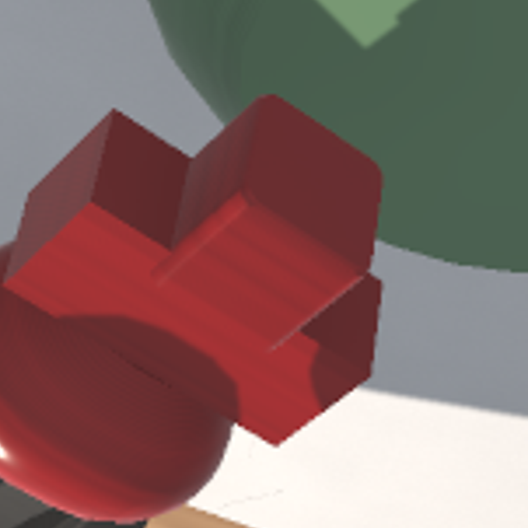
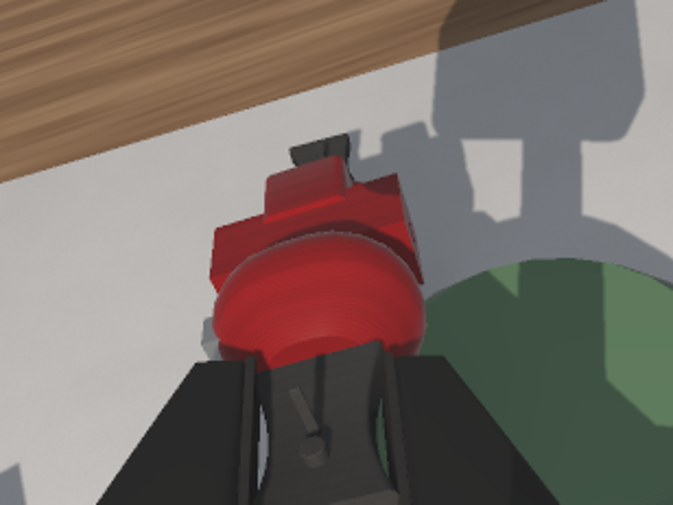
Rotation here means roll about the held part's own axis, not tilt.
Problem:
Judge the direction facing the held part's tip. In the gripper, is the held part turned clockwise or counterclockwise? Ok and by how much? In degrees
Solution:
Clockwise, 17 degrees
